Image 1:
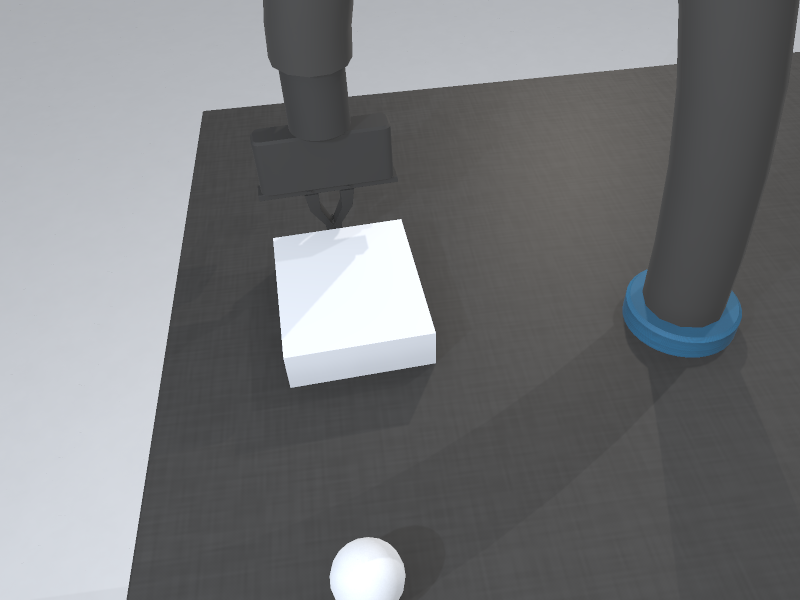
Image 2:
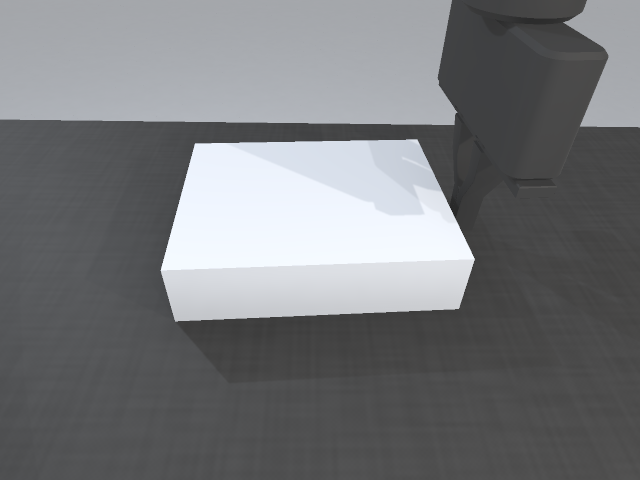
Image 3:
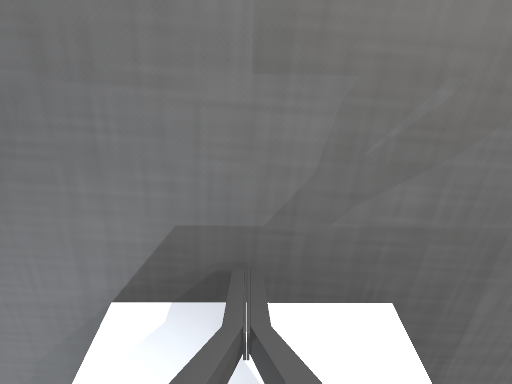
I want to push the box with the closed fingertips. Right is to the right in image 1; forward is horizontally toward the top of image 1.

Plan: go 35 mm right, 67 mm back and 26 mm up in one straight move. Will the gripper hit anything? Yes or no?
Yes
